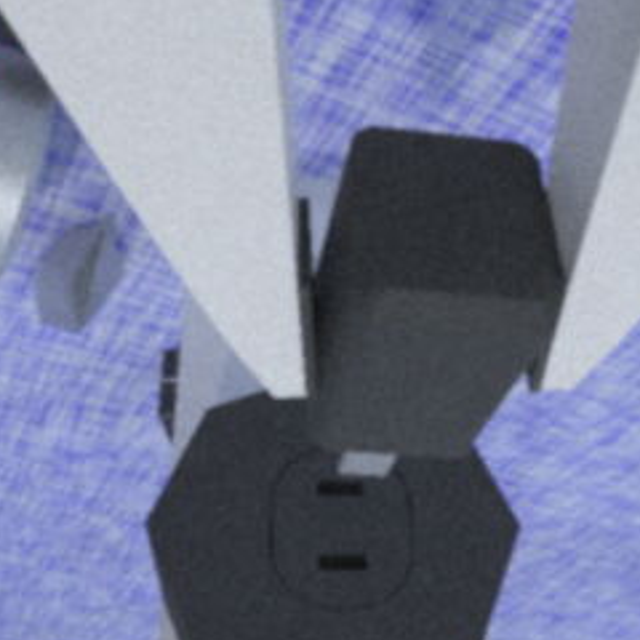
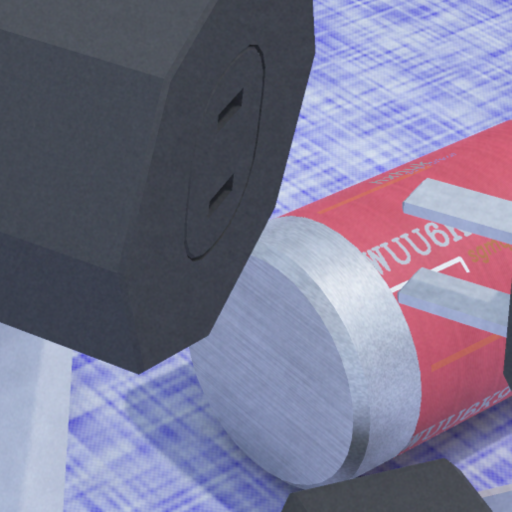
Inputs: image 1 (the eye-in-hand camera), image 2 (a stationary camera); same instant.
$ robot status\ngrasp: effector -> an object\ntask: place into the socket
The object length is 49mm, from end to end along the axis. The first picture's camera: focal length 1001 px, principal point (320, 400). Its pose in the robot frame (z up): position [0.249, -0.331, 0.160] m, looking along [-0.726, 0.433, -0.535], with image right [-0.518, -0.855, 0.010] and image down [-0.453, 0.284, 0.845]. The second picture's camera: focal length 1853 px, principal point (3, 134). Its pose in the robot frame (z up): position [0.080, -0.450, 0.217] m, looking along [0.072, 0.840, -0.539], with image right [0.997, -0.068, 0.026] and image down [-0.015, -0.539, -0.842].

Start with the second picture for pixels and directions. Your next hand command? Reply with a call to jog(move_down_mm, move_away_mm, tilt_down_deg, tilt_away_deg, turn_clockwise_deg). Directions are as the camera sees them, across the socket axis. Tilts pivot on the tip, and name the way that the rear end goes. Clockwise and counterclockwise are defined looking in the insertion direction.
jog(-3.1, -0.7, 1, 9, 0)
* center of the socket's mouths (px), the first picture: (341, 524)
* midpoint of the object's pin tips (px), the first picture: (360, 427)
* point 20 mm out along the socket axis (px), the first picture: (350, 463)
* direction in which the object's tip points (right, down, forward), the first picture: [-0.15, 0.44, 0.88]
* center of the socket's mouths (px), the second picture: (225, 153)
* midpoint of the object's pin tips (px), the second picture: (410, 239)
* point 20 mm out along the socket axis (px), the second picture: (378, 202)
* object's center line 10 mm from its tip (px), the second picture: (489, 263)
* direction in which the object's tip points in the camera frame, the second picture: [-0.81, -0.25, 0.54]
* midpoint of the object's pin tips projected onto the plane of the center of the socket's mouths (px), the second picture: (219, 178)
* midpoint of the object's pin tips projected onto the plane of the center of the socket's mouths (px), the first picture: (348, 507)
